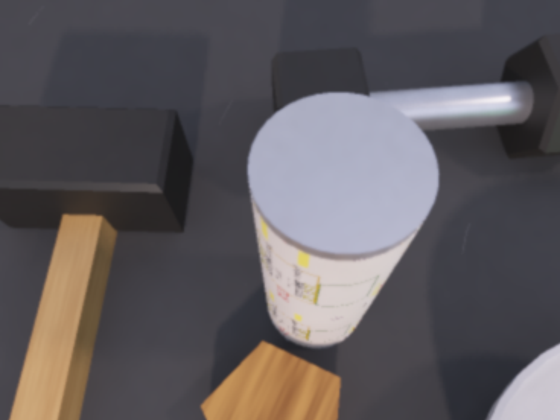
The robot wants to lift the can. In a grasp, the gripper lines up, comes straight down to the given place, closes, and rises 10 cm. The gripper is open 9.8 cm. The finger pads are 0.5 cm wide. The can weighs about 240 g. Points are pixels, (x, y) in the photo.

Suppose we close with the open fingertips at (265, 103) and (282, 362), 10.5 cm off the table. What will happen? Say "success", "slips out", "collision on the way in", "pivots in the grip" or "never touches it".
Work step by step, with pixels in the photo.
Way in: clear.
The fingers overlap it by 2.9 cm from their tips.
They meet a corner or a slope.
That's too steep for friction to hold.
Answer: slips out
